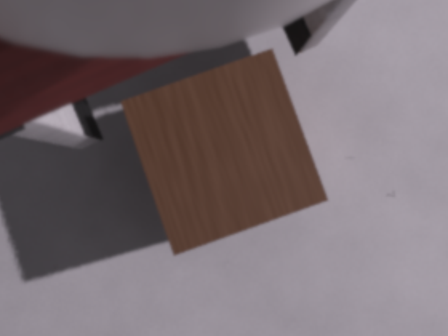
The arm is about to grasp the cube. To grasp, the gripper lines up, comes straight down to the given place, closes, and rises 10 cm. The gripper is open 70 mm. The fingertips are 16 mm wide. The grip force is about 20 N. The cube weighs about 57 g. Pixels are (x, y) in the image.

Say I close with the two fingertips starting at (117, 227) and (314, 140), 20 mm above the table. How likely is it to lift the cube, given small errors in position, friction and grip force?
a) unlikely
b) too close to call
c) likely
c
